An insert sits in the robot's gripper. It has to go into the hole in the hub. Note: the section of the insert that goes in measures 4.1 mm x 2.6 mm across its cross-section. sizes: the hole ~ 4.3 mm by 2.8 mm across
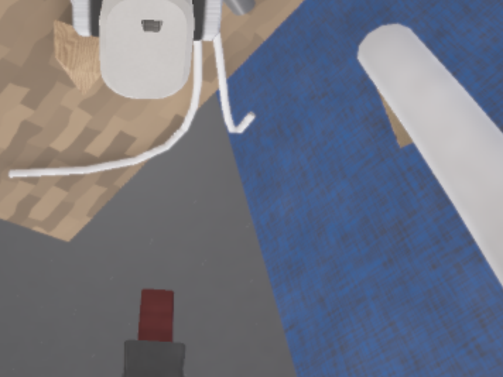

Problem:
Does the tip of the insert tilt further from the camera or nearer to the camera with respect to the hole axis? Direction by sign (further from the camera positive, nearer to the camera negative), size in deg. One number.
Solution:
2.5
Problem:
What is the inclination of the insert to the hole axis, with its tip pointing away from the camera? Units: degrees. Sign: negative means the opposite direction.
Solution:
2.5
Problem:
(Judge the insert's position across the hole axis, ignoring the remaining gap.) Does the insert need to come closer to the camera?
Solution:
Yes.
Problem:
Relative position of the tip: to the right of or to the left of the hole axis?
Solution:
right
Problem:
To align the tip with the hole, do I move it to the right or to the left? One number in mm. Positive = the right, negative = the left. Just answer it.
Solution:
-1
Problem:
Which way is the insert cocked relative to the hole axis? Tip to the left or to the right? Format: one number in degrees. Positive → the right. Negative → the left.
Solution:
2.8
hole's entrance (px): (151, 26)
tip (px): (157, 295)
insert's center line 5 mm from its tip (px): (155, 334)
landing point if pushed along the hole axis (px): (158, 65)
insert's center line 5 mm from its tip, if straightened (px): (157, 335)
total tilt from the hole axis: 3.8 degrees
